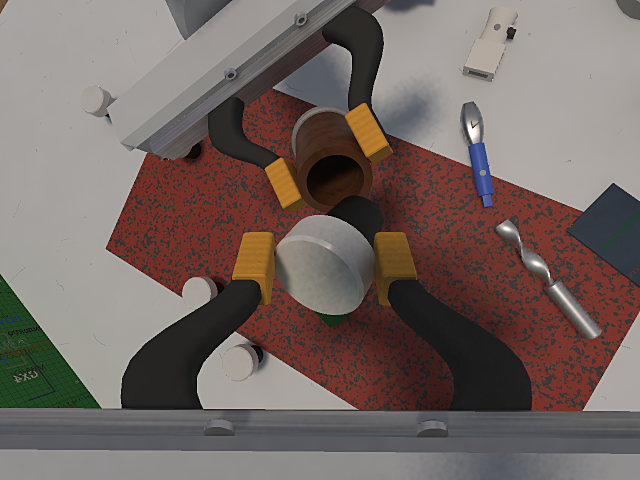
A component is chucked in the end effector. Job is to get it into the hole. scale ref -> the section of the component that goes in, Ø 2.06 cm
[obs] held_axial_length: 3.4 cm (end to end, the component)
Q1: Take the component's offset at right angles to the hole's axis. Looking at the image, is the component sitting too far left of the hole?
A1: No

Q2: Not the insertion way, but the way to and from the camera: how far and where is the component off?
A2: 8 mm too far from the camera

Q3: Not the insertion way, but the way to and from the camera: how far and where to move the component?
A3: 8 mm closer to the camera

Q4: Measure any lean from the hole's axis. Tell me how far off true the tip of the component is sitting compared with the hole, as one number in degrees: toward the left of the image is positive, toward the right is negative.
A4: -30°
